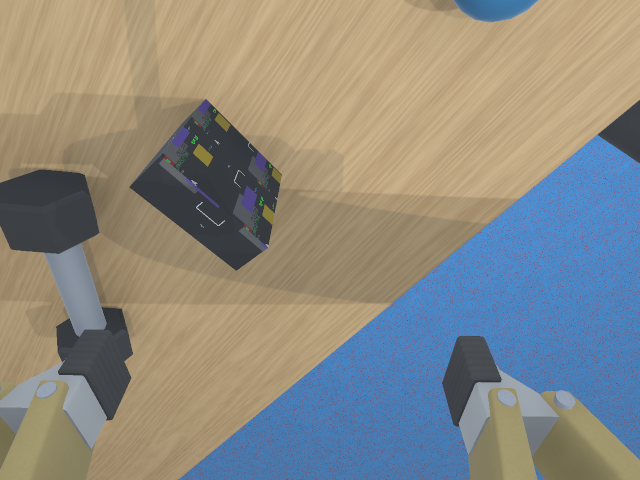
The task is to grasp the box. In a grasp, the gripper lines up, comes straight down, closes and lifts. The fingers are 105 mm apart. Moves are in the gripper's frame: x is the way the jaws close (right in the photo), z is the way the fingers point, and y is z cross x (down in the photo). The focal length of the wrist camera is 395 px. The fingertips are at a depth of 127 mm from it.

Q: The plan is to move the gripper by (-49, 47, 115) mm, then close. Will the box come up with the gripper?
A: No

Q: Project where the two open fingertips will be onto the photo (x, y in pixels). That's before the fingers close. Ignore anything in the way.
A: (140, 249) and (308, 252)

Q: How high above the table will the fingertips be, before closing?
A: 60 mm

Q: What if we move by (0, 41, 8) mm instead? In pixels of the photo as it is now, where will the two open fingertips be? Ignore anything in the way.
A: (159, 403) and (422, 408)

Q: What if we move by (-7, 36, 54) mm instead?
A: (174, 309) and (391, 313)
